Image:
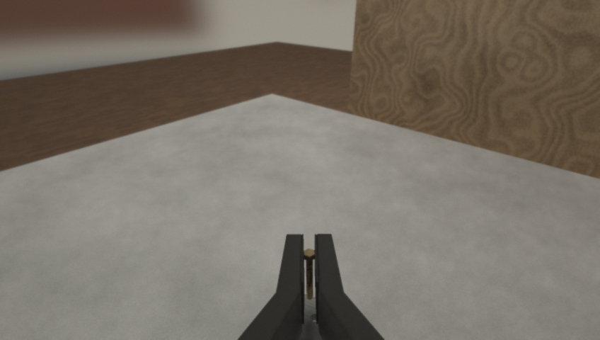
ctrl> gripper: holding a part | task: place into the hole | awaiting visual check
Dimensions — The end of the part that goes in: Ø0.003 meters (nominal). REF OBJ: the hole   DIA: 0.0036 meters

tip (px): (309, 297)
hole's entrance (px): (314, 317)
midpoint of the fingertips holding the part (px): (309, 254)
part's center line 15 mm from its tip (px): (309, 271)
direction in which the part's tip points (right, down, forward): [0.02, 0.88, 0.47]
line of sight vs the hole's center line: 37 degrees
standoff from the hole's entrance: 4.3 mm
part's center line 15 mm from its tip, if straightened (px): (310, 272)
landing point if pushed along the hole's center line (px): (309, 303)
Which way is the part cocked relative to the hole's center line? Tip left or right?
right
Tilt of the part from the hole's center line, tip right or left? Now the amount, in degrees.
2 degrees right
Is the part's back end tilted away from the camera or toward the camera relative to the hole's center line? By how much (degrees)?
1 degree away
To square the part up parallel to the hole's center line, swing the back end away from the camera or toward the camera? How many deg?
1 degree toward
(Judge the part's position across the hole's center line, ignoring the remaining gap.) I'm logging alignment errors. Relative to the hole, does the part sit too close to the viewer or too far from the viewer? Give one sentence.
It sits too far from the viewer.
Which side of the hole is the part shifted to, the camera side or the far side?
The far side, 6.8 mm.
